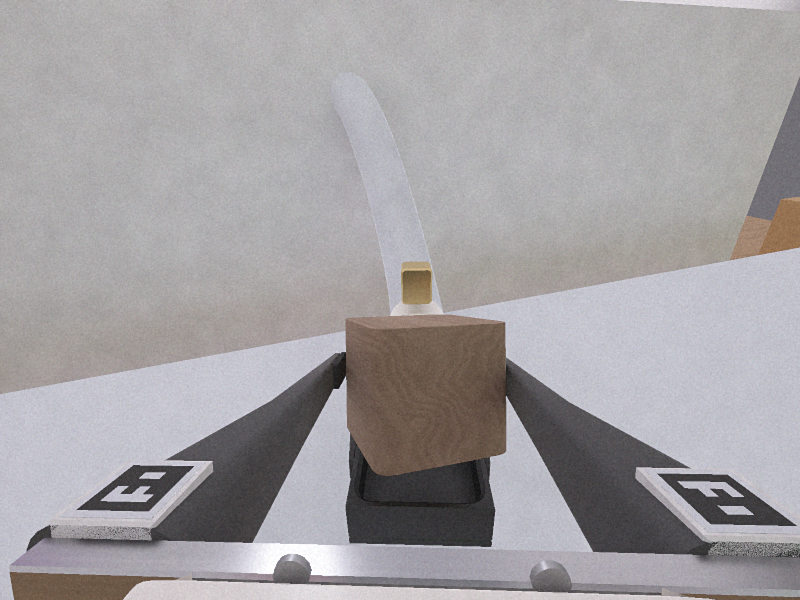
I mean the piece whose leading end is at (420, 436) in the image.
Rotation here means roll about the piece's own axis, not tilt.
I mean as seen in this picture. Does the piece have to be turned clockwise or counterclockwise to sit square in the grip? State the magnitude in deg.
Clockwise, 23°
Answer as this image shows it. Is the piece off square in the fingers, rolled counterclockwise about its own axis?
Yes
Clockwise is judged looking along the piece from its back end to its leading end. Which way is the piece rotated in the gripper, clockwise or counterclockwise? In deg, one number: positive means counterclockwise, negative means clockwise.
23
